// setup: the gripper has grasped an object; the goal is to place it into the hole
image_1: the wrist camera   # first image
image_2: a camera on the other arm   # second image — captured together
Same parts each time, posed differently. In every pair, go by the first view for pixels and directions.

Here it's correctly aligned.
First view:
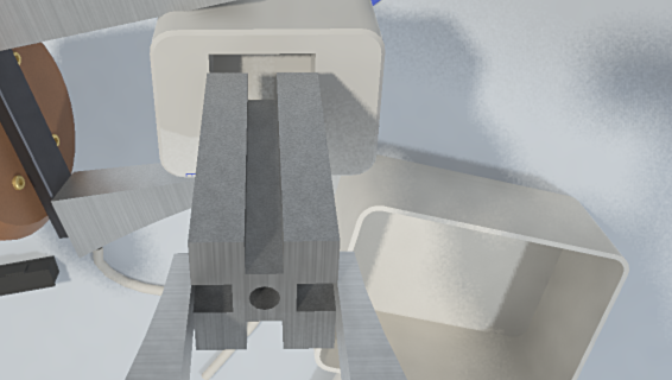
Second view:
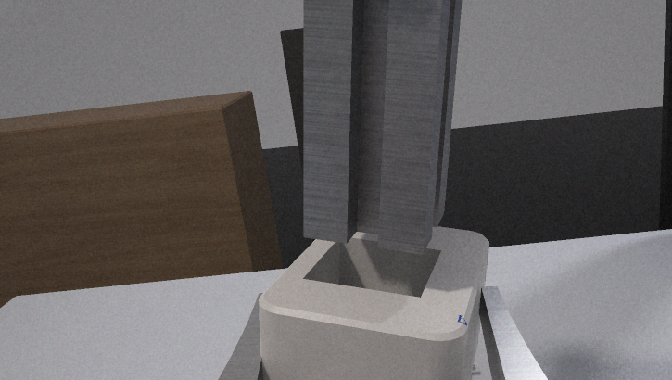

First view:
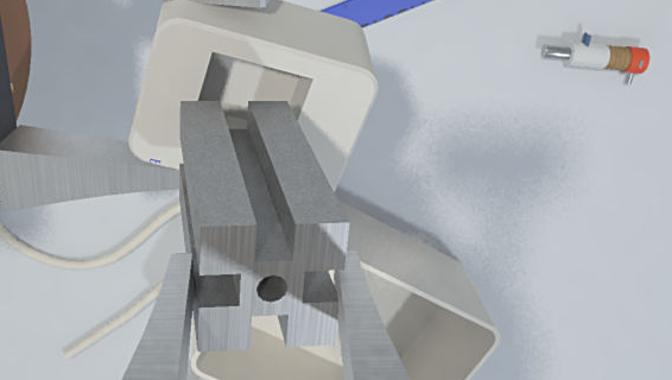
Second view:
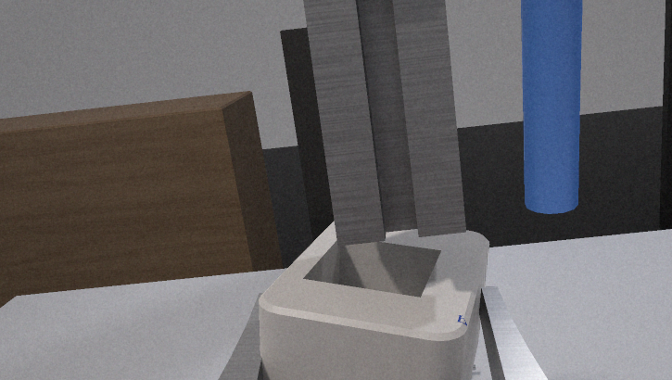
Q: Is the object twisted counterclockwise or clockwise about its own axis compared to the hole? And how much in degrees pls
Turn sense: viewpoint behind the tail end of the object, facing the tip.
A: counterclockwise, 13°

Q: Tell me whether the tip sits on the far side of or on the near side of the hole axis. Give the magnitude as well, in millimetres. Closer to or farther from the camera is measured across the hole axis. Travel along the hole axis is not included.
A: far side, 6.0 mm

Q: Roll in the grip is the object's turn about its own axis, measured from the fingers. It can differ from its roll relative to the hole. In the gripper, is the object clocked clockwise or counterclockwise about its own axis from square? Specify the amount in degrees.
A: clockwise, 4°
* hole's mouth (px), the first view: (248, 109)
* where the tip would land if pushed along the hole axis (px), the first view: (233, 126)
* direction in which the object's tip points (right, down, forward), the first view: [-0.16, -0.41, 0.90]

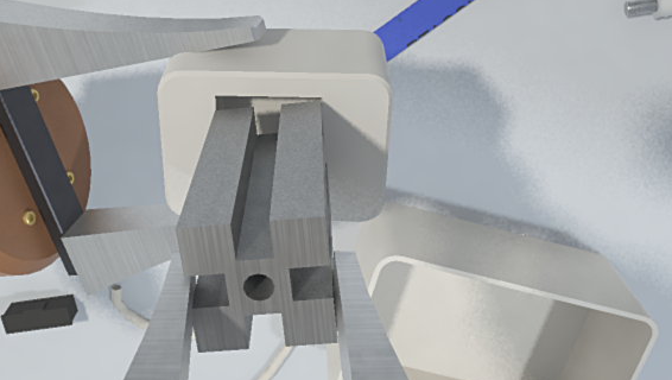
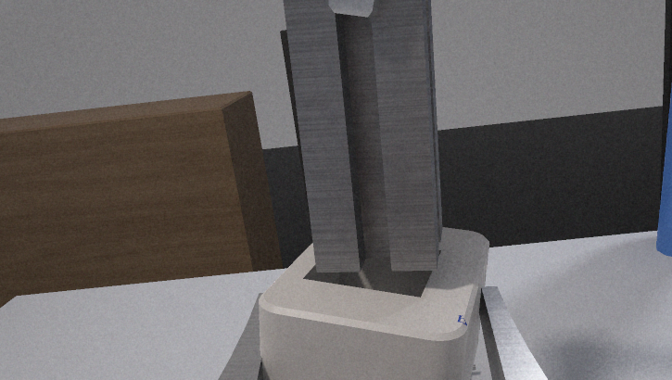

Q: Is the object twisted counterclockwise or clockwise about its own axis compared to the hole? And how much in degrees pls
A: counterclockwise, 7°

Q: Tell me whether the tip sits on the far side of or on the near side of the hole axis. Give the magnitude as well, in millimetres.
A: far side, 1.4 mm

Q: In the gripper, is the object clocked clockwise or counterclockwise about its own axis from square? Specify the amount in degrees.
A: counterclockwise, 6°
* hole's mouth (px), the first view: (268, 143)
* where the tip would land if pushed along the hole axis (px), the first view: (274, 148)
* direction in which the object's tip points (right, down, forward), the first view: [0.04, -0.38, 0.92]

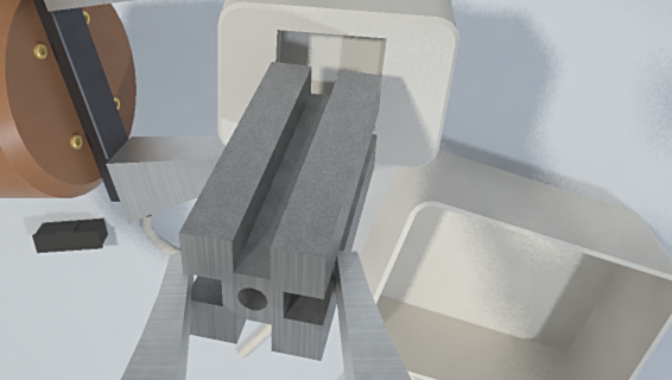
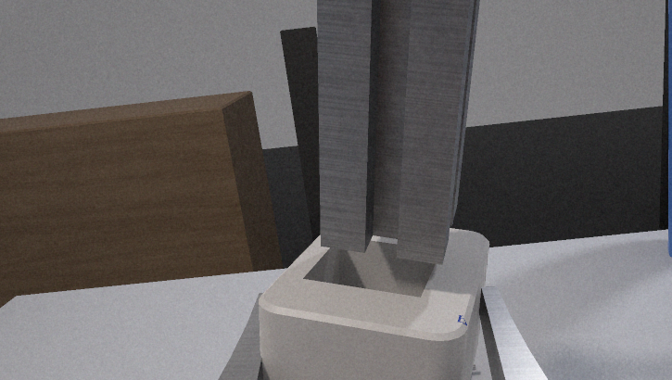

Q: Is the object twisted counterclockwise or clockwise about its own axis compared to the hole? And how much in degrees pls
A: counterclockwise, 2°

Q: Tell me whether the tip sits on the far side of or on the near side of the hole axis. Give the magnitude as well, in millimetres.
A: far side, 4.0 mm

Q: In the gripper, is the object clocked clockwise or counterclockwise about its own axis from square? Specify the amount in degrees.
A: 0°
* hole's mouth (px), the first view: (327, 82)
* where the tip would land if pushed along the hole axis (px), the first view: (326, 94)
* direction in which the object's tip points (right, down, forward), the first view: [0.25, -0.57, 0.78]

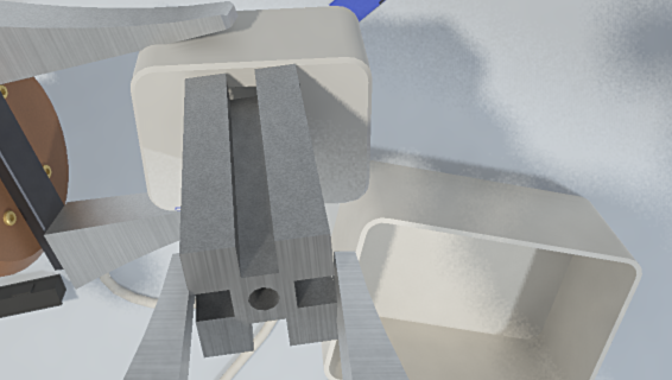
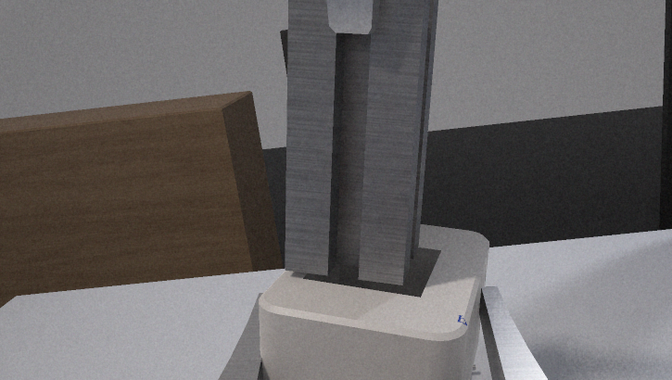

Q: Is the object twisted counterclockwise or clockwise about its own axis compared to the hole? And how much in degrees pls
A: counterclockwise, 4°

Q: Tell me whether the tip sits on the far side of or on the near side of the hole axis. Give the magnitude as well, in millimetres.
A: near side, 5.6 mm

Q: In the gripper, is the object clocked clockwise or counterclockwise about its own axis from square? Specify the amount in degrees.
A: counterclockwise, 6°
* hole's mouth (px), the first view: (248, 132)
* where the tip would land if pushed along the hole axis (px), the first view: (247, 116)
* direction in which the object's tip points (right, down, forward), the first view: [-0.08, -0.56, 0.82]
